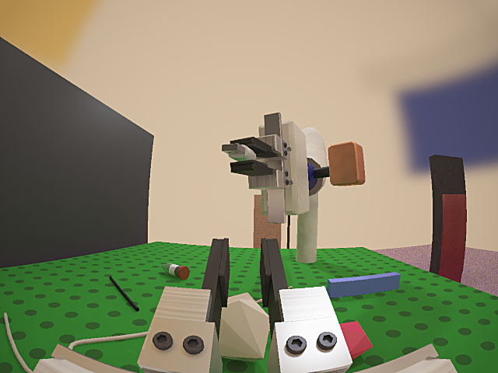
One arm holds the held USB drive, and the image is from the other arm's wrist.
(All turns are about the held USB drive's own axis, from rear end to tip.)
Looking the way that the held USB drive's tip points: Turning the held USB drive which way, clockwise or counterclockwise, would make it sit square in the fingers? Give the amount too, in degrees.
clockwise, 3.9°
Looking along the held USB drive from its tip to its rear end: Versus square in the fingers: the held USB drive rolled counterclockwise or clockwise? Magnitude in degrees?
clockwise, 3.9°
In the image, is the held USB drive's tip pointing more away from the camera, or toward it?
toward
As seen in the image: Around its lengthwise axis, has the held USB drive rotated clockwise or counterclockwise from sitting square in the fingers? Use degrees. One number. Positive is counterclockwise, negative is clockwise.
-3.9
